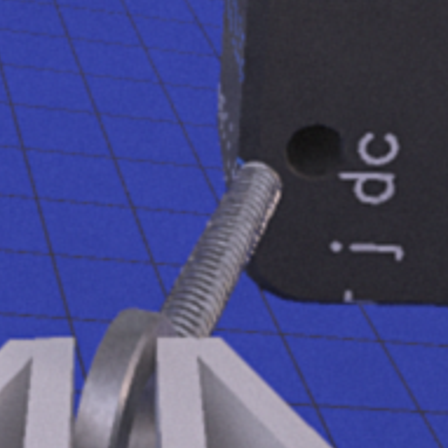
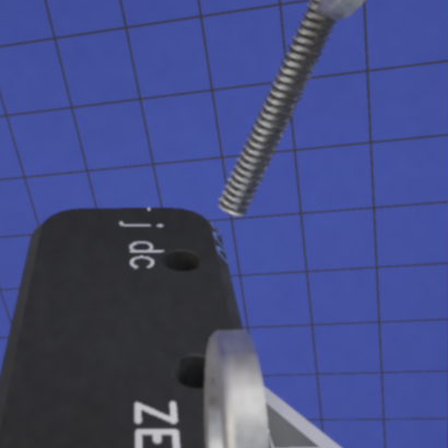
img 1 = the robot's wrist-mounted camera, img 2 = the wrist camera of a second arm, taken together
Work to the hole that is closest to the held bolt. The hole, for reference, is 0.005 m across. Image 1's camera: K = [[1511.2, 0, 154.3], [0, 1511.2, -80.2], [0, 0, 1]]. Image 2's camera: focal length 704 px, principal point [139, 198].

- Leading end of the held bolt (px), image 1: [257, 183]
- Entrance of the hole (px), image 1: [315, 152]
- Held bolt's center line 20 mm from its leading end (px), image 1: [187, 318]
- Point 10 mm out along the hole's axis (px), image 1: [331, 212]
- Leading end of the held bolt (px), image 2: [231, 208]
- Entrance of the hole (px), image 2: [181, 259]
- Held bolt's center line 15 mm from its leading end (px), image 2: [280, 102]
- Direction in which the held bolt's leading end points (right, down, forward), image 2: [-0.33, 0.83, 0.45]
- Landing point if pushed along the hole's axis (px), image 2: [226, 266]
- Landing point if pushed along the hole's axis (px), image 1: [248, 132]
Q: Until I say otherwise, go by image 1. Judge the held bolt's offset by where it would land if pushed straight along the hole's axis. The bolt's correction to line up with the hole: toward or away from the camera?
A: Away
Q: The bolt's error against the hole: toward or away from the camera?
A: Toward
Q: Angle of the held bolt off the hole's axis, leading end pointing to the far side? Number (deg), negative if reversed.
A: 5
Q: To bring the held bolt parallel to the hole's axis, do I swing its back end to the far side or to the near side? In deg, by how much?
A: 5° to the far side
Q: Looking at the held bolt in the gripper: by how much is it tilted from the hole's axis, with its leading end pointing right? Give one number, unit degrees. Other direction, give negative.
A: 18
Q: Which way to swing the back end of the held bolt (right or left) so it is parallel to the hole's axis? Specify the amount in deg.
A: 18° right
